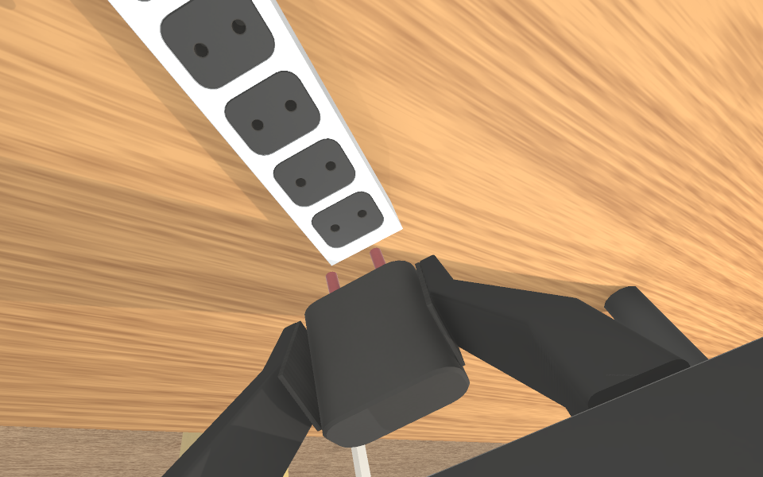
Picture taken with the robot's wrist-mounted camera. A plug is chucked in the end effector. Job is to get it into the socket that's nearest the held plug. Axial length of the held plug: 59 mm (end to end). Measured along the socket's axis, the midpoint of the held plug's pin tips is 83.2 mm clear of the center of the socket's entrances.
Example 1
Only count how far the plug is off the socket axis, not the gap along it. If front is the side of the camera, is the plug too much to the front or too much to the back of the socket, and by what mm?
Too much to the front, 8 mm.
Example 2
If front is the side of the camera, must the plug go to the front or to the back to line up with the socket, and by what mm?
To the back, 8 mm.
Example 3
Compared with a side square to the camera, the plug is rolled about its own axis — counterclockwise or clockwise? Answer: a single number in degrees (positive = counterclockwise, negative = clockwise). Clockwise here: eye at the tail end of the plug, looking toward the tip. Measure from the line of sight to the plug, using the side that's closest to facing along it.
+16
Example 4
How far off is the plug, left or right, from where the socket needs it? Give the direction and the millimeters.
8 mm right
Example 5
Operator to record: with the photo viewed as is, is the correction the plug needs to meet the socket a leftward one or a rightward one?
Leftward
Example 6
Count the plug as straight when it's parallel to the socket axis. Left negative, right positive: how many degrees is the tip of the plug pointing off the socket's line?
-2°
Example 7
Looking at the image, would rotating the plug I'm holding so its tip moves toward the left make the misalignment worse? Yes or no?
Yes
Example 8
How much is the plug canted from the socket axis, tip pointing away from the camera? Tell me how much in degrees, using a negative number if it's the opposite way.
-2
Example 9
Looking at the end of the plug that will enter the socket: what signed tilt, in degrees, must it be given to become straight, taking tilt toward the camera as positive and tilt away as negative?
-2°
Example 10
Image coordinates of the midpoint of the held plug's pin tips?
[352, 263]
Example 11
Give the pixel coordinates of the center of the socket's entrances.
[315, 174]
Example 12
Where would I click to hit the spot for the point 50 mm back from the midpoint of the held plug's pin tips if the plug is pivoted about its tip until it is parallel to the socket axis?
[383, 382]
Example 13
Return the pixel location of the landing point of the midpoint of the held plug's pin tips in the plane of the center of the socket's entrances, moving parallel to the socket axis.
[326, 159]
